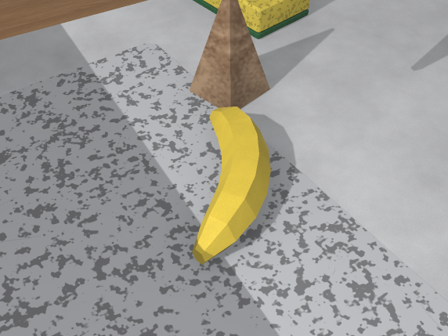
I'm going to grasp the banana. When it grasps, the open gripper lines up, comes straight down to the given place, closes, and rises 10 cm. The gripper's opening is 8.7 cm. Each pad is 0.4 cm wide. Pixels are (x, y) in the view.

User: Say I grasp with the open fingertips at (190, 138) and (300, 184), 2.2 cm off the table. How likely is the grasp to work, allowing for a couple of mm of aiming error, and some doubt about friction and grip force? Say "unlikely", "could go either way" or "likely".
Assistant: unlikely
